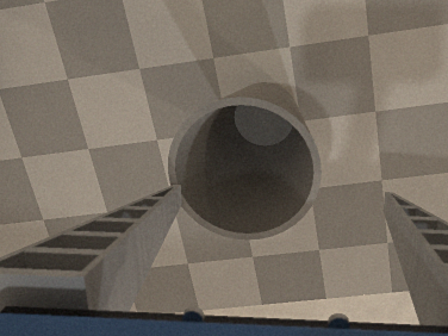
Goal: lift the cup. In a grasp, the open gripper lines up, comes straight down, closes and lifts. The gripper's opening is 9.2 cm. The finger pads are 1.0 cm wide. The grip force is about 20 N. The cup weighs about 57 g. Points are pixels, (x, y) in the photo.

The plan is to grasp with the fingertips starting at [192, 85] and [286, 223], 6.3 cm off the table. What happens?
It's held firmly, and lifts cleanly.
